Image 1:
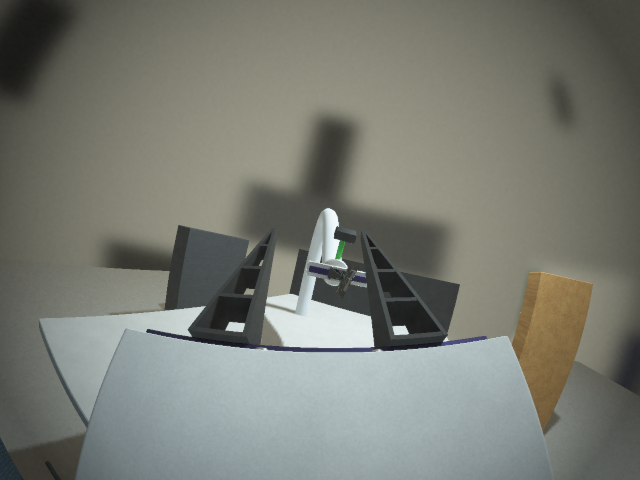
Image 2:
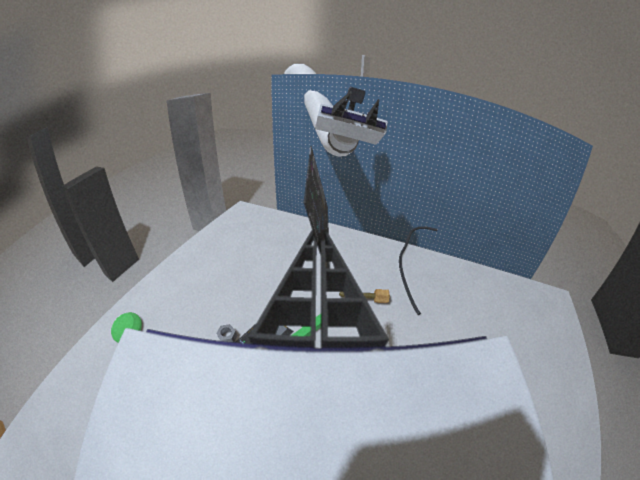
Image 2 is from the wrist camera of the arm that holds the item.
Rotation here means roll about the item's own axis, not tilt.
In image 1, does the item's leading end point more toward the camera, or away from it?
toward
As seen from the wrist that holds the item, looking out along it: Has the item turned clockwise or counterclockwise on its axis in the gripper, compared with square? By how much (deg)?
counterclockwise, 15 deg
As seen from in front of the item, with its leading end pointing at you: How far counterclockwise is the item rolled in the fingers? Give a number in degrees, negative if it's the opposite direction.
-15
